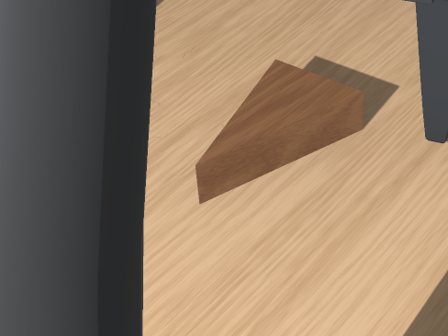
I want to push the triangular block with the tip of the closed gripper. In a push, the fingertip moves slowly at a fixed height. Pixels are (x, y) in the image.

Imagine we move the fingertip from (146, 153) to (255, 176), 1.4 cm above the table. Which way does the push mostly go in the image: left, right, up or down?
right

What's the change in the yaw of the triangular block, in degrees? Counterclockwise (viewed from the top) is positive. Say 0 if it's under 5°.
27
